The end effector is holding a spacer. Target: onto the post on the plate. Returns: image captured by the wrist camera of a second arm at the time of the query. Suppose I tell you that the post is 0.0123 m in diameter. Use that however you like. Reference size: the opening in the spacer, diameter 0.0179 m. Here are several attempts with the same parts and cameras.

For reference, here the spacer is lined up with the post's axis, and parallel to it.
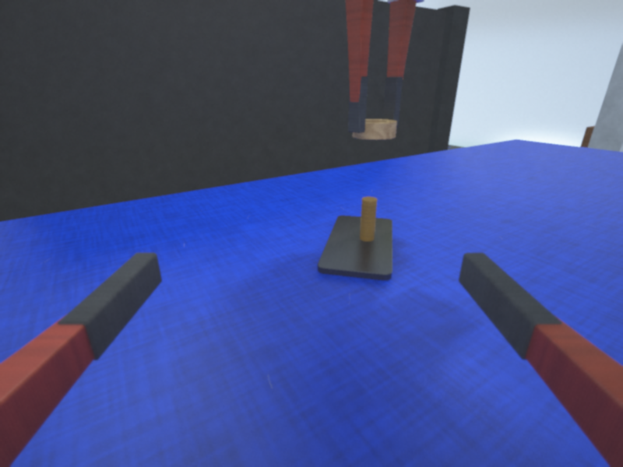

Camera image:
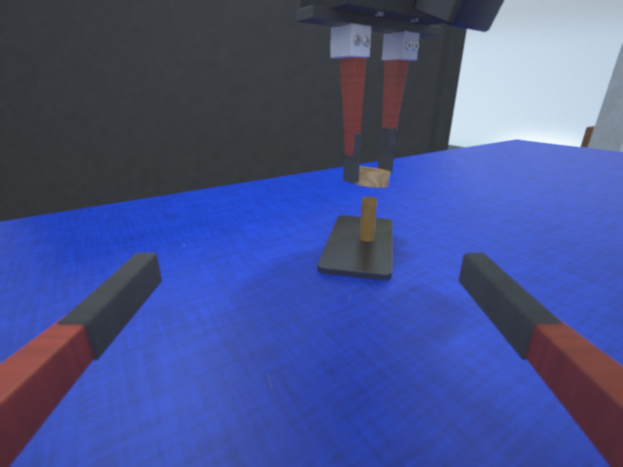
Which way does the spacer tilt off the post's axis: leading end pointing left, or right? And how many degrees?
Left, 6°
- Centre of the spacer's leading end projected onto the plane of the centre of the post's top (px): [366, 199]
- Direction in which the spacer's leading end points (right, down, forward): [-0.11, 0.94, 0.32]

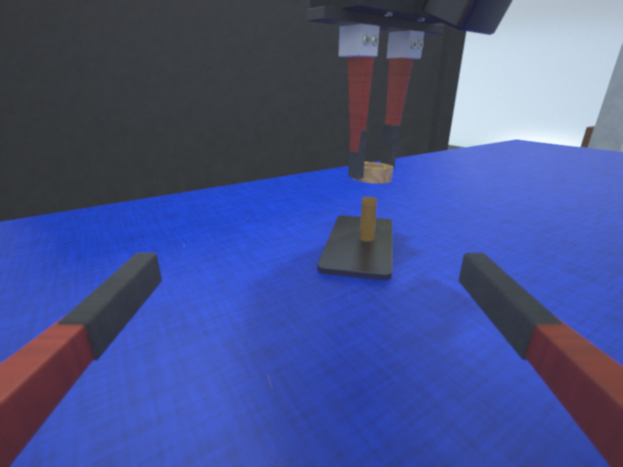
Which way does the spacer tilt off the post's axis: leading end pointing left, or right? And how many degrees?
Left, 3°
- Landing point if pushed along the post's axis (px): [370, 196]
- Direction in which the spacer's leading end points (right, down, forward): [-0.05, 0.93, 0.37]

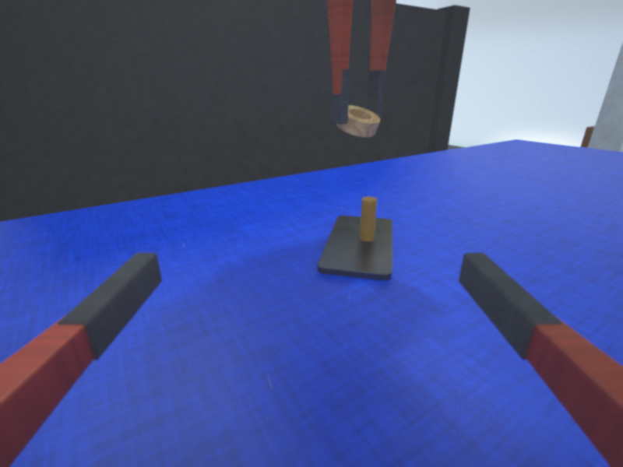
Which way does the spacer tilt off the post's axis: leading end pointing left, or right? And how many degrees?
Left, 16°
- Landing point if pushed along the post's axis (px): [352, 194]
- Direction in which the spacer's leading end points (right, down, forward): [-0.22, 0.74, 0.63]

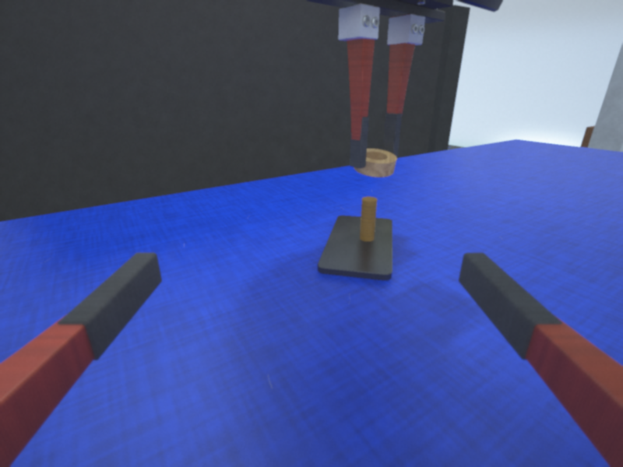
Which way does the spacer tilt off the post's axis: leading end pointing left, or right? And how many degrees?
Left, 6°
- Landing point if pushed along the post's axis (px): [371, 197]
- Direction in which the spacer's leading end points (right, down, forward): [-0.06, 0.83, 0.55]

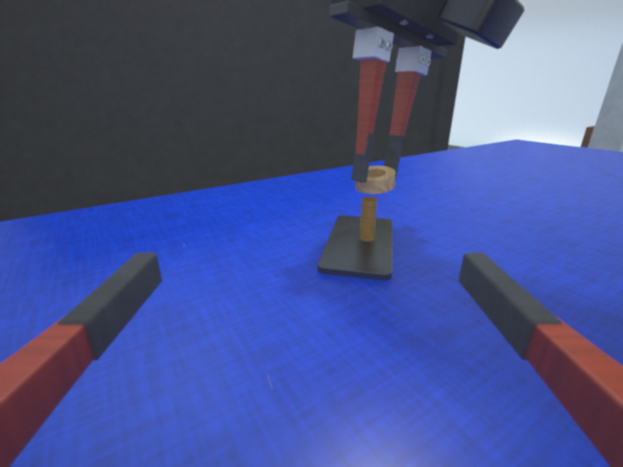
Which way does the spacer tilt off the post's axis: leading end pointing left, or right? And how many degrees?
Right, 5°
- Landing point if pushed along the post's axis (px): [374, 197]
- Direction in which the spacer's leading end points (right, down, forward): [0.13, 0.85, 0.51]

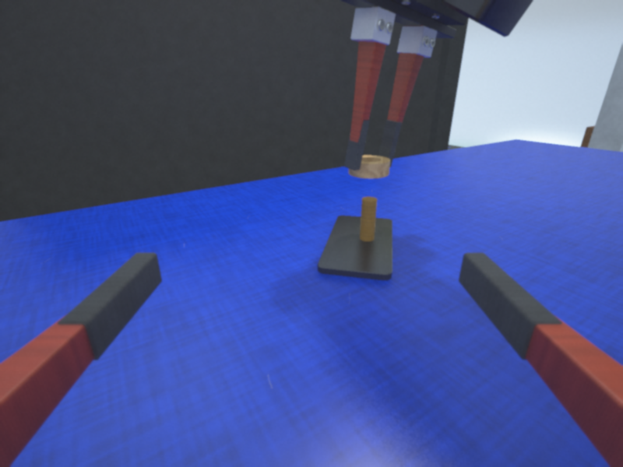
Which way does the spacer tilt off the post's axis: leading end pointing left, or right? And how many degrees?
0°
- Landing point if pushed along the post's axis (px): [366, 198]
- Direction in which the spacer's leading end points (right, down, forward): [0.01, 0.91, 0.42]

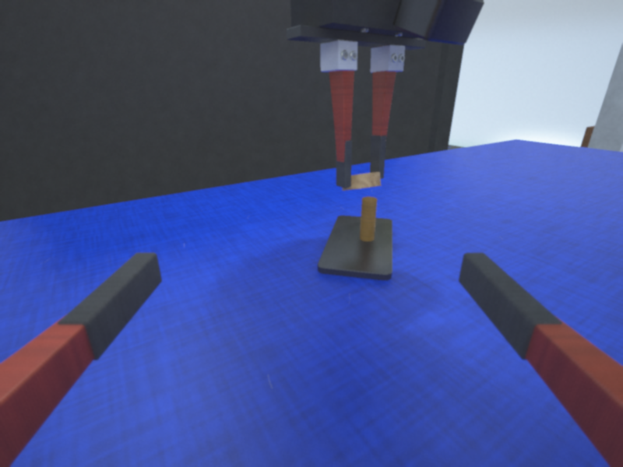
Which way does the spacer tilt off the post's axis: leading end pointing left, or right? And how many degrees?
Right, 10°
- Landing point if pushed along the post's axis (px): [361, 196]
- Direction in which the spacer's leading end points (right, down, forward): [0.13, 0.98, 0.13]
